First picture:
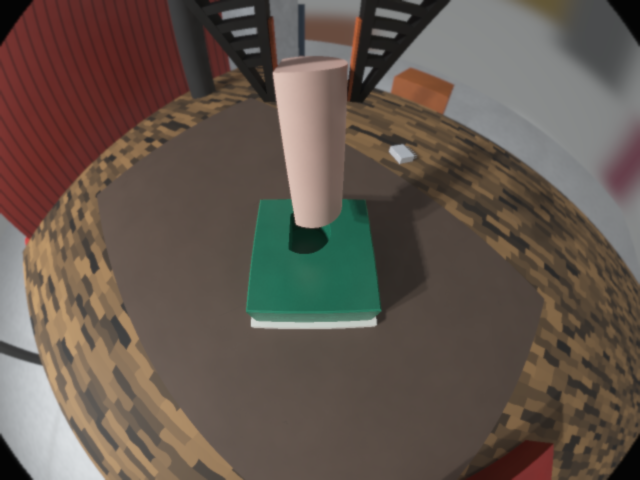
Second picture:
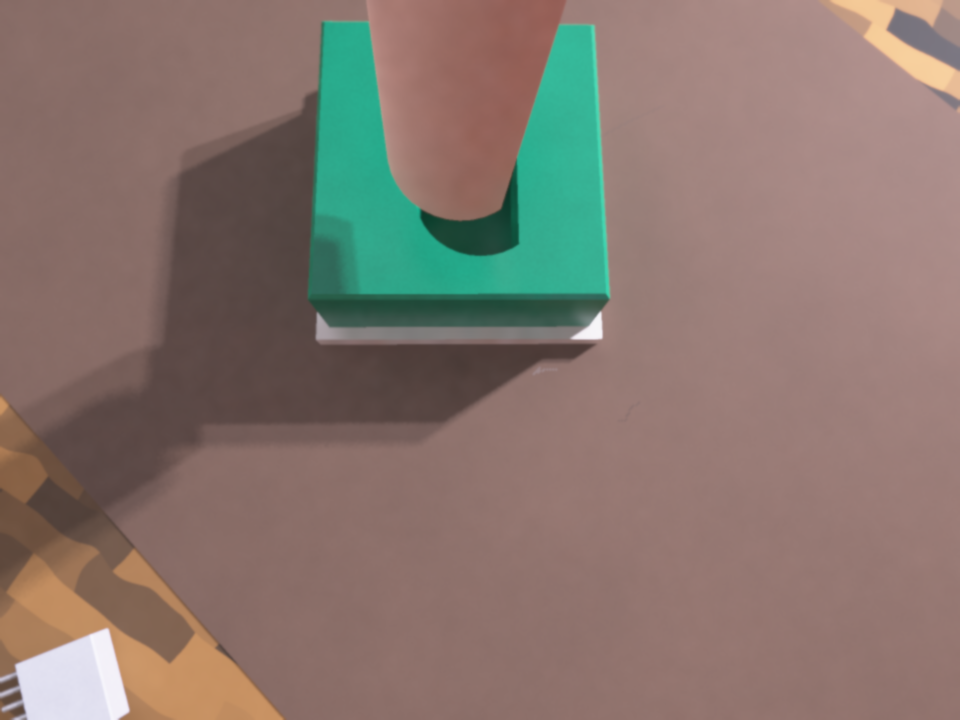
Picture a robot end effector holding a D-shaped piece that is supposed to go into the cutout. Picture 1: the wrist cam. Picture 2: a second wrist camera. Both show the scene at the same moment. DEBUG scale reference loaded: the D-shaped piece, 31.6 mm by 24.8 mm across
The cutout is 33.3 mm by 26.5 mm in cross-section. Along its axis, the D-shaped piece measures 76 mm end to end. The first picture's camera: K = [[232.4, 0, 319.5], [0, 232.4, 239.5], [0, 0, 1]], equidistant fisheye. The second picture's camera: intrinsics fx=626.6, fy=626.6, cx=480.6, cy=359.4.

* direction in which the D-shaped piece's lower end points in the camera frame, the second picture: [-0.09, 0.13, 0.99]
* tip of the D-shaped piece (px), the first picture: (313, 205)
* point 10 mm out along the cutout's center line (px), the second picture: (481, 176)
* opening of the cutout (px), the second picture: (479, 195)
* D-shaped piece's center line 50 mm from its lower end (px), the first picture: (307, 122)
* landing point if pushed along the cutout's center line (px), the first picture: (313, 228)
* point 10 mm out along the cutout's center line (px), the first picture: (304, 221)
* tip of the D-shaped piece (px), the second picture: (459, 151)

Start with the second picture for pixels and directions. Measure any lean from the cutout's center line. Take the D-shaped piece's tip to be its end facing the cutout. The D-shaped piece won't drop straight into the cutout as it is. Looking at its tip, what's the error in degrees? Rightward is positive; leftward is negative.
-3°

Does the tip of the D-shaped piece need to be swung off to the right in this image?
Yes.
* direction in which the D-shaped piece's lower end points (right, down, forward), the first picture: [0.03, 0.58, 0.81]

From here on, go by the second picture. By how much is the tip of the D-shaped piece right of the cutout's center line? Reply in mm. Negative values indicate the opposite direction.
-5.2

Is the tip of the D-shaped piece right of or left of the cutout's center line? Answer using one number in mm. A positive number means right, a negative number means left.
-5.2

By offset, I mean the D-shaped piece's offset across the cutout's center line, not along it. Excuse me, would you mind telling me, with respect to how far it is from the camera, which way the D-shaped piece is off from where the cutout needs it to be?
Too near the camera

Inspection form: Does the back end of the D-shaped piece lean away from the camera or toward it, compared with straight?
The back end leans 5° toward the camera.
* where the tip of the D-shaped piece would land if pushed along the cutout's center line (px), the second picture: (459, 200)
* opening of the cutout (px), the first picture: (304, 230)
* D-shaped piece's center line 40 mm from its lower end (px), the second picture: (472, 34)
